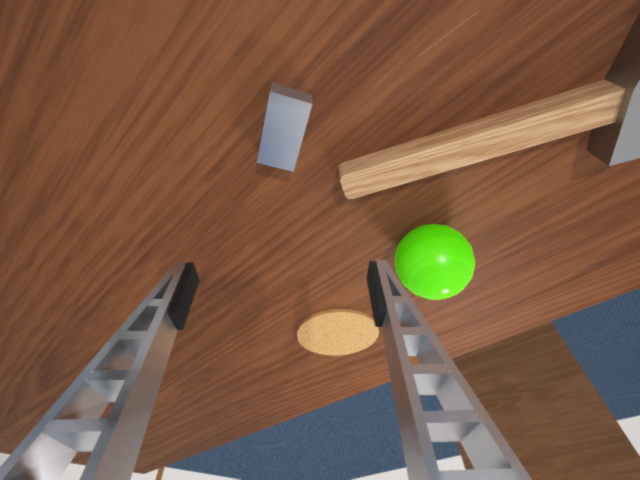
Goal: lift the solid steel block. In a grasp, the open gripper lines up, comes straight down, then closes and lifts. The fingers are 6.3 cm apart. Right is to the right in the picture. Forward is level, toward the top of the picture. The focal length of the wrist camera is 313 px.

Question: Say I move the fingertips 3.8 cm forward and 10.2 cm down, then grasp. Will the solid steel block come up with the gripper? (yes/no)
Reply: no
